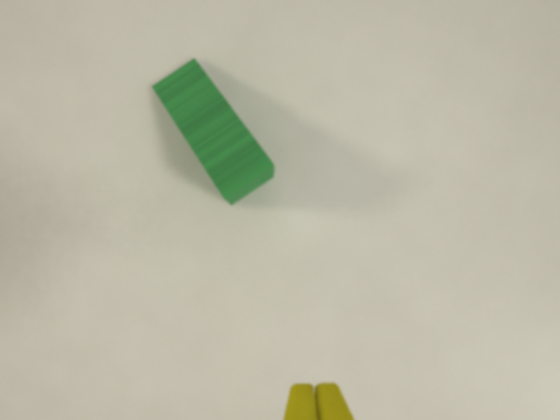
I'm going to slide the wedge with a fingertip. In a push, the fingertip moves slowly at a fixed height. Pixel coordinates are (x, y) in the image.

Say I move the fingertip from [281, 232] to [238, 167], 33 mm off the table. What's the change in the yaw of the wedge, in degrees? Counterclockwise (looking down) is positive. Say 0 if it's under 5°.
0
